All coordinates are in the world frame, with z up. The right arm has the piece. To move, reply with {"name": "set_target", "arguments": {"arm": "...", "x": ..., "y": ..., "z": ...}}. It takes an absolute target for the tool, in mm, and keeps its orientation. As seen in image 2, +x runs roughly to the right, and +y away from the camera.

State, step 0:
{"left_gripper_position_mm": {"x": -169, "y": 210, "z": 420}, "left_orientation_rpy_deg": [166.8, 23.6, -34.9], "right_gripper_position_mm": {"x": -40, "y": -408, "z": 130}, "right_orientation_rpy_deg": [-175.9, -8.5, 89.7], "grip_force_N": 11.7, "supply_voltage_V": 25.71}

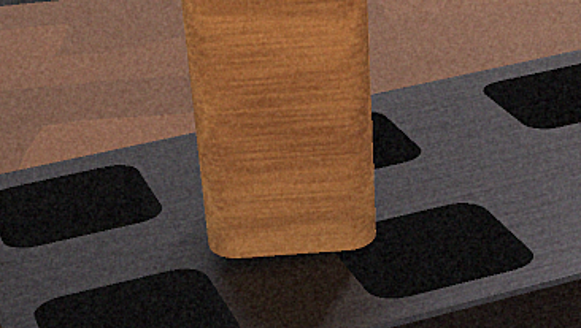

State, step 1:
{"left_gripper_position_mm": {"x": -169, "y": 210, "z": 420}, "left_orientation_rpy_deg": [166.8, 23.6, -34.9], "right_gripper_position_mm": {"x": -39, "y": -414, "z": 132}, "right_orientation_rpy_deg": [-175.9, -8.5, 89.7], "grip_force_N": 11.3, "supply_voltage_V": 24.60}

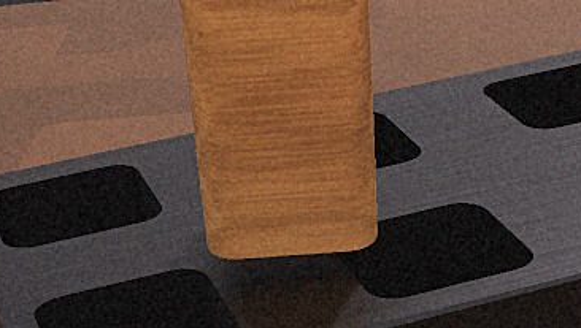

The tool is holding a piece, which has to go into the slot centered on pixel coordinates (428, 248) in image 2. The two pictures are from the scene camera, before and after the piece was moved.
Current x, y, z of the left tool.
{"x": -169, "y": 210, "z": 420}

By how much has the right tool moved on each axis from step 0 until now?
{"x": 1, "y": -6, "z": 2}
